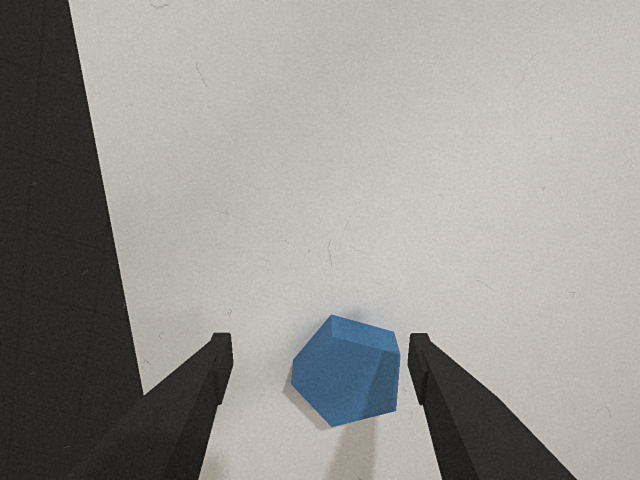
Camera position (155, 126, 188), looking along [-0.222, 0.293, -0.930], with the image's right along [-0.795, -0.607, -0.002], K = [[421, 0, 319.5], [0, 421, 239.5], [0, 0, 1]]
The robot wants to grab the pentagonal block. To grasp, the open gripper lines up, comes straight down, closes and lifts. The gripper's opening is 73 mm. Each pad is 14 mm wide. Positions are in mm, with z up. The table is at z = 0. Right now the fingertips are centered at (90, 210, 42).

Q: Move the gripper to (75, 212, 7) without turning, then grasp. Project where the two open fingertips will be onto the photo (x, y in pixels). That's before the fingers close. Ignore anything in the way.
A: (269, 323) and (415, 323)

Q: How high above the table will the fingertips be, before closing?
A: 7 mm

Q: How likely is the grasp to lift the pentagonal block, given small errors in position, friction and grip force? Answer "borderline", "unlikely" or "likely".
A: unlikely

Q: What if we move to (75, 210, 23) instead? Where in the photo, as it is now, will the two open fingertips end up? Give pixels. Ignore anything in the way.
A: (267, 340) and (424, 340)

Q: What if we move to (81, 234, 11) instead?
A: (233, 351) and (377, 351)

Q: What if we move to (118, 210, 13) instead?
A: (195, 280) and (351, 280)

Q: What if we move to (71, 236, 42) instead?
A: (237, 409) and (402, 410)

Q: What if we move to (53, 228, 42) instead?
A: (282, 416) and (445, 417)
